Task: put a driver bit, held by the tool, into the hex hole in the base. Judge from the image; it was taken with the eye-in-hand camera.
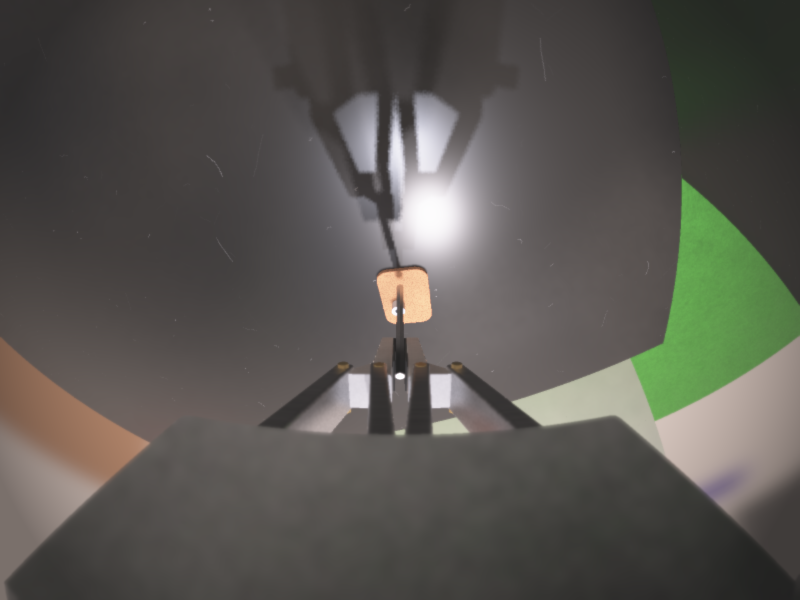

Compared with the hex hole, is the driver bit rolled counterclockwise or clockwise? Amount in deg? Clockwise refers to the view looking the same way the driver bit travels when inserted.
Unclear from this view: somewhere between 52.0 degrees clockwise and 1.0 degrees clockwise. I'd look again from closer, or from another side.
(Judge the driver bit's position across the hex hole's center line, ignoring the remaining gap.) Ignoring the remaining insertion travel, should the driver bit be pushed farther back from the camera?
Yes.
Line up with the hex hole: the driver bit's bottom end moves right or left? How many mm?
Left, 1.0 mm
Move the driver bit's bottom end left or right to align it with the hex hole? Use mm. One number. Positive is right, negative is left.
-1.0
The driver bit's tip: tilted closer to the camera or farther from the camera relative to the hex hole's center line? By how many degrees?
Farther, 8.6 degrees
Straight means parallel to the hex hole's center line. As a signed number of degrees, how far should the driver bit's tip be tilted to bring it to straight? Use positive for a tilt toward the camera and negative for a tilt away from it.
+8.6°
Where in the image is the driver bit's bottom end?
(399, 286)
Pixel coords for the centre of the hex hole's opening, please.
(398, 311)
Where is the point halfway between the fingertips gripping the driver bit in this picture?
(399, 350)
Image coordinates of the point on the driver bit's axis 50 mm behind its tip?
(399, 334)
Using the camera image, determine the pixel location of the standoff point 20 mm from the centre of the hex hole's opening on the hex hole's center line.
(398, 331)
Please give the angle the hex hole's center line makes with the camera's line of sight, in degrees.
48.1 degrees
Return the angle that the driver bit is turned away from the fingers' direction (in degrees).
28.0 degrees
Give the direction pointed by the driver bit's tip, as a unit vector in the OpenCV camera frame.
[0.00, -0.61, 0.79]
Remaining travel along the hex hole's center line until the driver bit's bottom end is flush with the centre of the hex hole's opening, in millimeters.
0.5 mm
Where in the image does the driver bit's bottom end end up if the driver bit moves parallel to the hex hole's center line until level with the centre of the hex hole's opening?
(400, 286)
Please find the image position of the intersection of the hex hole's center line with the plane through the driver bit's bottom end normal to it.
(398, 311)
